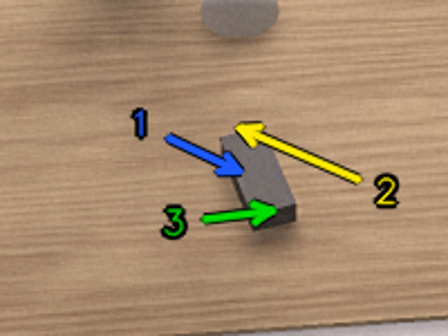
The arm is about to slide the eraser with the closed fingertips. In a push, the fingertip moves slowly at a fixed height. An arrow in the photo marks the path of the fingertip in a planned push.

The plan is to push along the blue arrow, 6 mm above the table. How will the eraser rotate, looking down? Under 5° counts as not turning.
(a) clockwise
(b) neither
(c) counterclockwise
a
